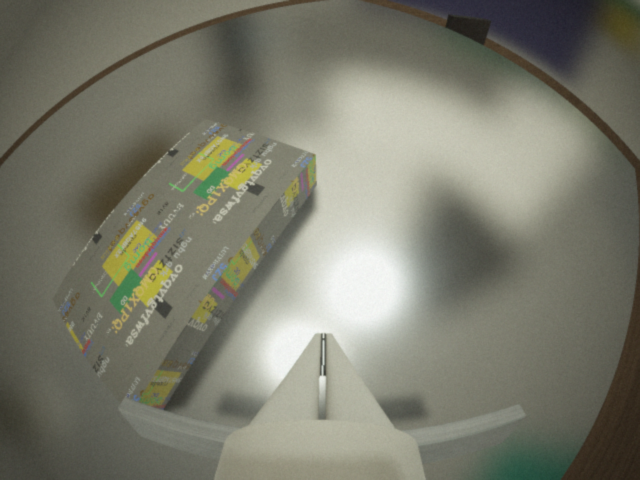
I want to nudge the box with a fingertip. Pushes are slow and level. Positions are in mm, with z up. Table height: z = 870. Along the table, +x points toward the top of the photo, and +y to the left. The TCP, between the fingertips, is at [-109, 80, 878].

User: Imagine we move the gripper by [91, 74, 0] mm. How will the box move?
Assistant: It slides, and turns counterclockwise by about 25° (seen from above).
